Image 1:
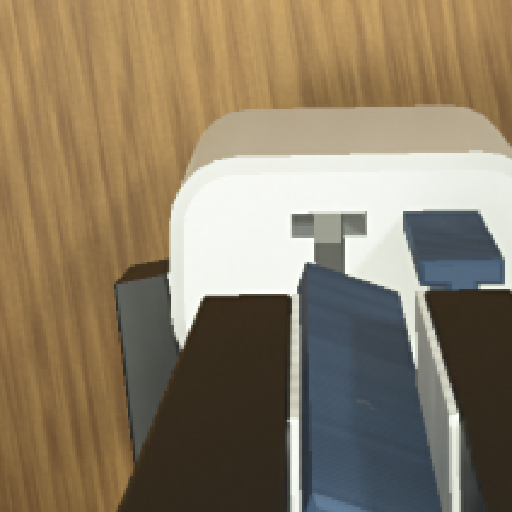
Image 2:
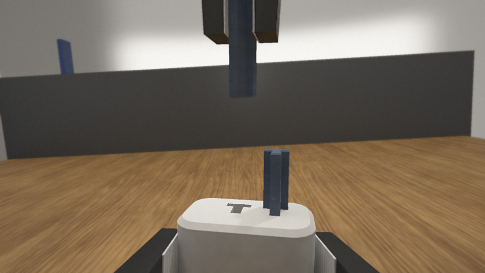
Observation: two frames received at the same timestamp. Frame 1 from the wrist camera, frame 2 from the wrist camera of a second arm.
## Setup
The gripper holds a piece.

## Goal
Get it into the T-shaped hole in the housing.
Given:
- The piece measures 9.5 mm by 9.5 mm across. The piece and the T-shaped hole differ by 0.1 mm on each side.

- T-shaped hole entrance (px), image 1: (329, 250)
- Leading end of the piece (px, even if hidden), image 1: (336, 320)
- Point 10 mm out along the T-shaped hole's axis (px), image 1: (331, 273)
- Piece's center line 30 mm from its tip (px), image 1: (349, 473)
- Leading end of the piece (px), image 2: (239, 97)
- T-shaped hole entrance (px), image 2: (237, 208)
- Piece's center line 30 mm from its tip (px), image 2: (239, 14)
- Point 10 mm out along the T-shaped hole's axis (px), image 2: (237, 183)
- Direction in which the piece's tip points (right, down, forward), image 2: [0.00, 0.98, 0.17]
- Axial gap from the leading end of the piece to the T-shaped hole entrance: 42.4 mm
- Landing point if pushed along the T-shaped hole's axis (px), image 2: (239, 204)
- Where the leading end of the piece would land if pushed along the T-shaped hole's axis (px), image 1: (328, 213)
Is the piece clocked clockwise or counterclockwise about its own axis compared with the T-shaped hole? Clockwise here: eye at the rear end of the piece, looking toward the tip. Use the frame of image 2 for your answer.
Clockwise
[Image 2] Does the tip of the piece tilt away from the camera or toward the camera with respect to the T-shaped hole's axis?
Away
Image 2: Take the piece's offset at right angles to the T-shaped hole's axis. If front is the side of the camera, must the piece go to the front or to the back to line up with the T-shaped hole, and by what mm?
To the front, 4.7 mm.
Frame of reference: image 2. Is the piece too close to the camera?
No.
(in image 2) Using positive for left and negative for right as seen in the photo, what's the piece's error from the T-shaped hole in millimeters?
-0.7 mm
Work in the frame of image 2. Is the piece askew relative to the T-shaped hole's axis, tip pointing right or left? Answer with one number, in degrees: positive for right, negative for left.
0
